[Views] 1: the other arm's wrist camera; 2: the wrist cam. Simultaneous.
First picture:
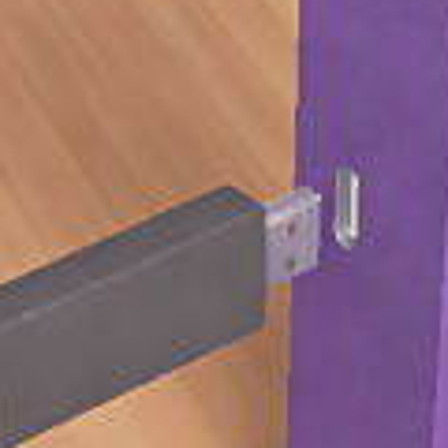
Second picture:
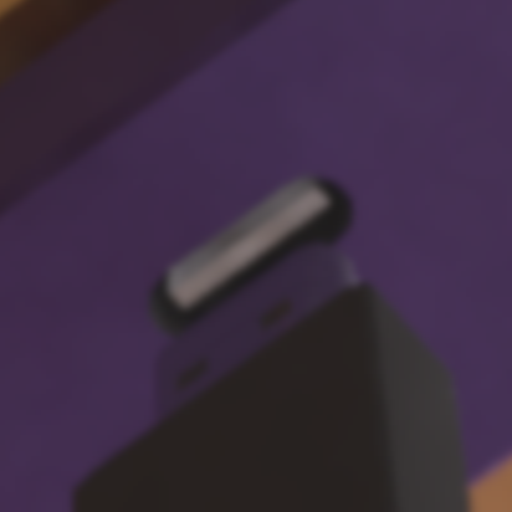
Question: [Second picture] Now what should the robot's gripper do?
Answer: It's lined up and straight, so push it straight in.

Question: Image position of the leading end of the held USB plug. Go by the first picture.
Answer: (311,226)

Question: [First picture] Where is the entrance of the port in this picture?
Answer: (346,208)

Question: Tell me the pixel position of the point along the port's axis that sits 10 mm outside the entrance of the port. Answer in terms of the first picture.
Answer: (258,249)

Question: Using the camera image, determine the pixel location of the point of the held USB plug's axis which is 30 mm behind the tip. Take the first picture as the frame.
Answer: (31,354)

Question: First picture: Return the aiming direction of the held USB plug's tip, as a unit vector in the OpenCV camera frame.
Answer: [0.83, -0.32, 0.45]

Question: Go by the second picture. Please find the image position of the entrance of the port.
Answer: (250,258)

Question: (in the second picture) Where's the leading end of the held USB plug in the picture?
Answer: (253,319)

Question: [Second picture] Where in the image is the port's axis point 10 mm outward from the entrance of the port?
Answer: (262,409)

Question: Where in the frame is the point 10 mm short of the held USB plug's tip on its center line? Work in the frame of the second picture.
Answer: (264,477)

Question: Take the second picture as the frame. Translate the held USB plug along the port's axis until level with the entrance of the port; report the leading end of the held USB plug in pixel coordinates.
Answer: (248,259)

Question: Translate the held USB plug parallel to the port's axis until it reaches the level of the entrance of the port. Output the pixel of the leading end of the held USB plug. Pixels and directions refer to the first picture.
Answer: (346,209)

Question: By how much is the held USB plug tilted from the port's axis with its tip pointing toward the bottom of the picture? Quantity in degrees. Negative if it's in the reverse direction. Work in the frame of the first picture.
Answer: 0
